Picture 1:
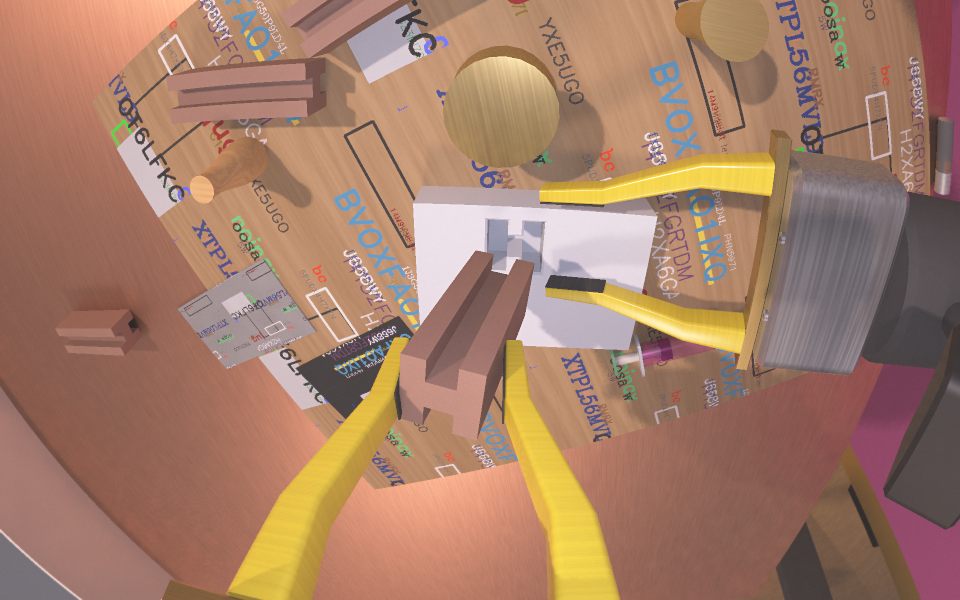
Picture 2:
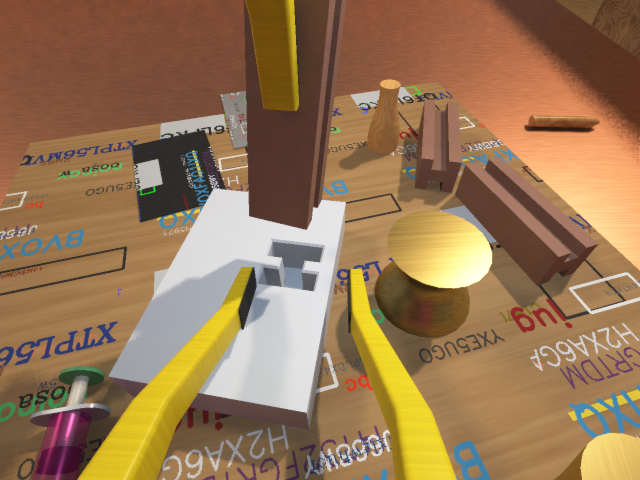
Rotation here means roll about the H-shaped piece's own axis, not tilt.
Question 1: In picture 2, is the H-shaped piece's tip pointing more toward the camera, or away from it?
Away
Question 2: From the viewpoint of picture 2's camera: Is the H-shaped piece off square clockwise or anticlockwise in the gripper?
Clockwise
